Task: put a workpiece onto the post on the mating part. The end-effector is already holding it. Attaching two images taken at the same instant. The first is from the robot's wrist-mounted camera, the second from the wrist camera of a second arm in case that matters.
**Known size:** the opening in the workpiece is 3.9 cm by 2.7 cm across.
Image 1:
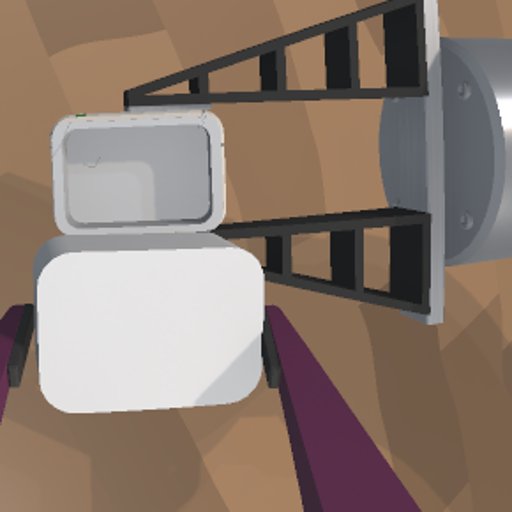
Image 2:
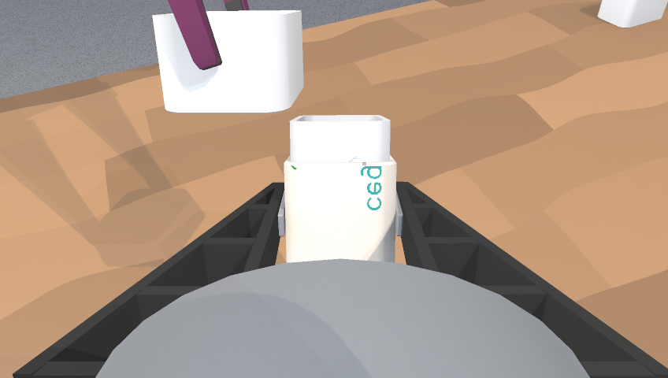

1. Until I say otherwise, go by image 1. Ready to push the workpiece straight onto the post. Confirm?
Not yet. Swing the workpiece's back end 10 degrees to the left, pivoting on its leading end. Roll it 2 degrees anticlockwise, as seen from its back end. Shift the workpiece 27 mm toward the top of the picture. Then push it straight on.
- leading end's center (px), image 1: (134, 305)
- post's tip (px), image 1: (137, 176)
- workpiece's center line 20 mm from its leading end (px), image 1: (151, 328)
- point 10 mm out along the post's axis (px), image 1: (136, 180)
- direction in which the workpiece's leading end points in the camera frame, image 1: [-0.18, -0.03, 0.98]
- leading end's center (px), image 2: (242, 96)
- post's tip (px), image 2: (339, 117)
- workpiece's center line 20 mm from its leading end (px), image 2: (236, 21)
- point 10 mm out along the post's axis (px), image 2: (339, 81)
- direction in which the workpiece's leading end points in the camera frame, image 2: [0.01, 0.93, 0.37]
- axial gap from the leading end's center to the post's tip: 6 mm
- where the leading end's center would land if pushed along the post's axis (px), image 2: (242, 118)
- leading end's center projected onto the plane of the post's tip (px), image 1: (135, 299)
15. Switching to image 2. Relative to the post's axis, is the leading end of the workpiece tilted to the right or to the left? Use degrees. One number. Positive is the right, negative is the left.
1
